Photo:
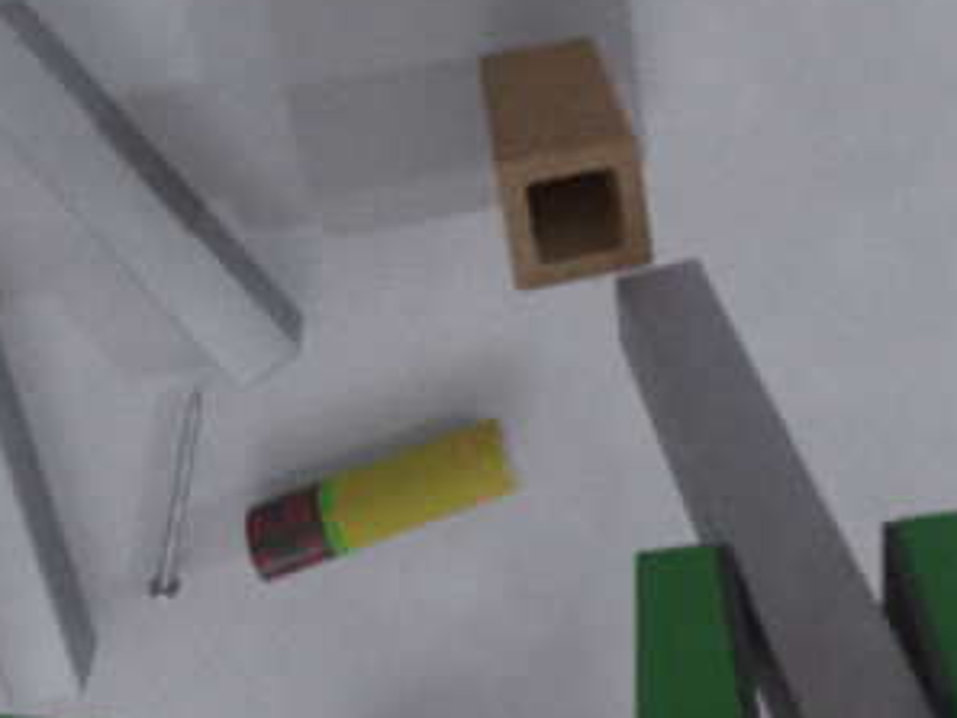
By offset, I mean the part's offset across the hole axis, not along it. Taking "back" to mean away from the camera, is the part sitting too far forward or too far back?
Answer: too far back

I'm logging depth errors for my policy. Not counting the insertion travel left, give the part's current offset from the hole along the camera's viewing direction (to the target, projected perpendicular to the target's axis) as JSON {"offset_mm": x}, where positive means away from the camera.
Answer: {"offset_mm": 15.1}

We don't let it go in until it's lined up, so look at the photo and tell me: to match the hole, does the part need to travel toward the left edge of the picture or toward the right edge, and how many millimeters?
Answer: Toward the left edge, 7.7 mm

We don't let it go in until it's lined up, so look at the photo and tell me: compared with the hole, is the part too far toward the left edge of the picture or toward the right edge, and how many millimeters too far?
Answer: Toward the right edge, 7.7 mm

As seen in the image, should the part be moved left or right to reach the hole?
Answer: Left

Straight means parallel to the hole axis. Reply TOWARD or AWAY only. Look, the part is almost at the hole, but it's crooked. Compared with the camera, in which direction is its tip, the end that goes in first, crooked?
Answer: TOWARD

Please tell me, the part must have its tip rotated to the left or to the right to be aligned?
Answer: To the right.

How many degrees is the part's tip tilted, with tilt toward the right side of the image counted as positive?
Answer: -4°

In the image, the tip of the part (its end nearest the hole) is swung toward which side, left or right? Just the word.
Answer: left
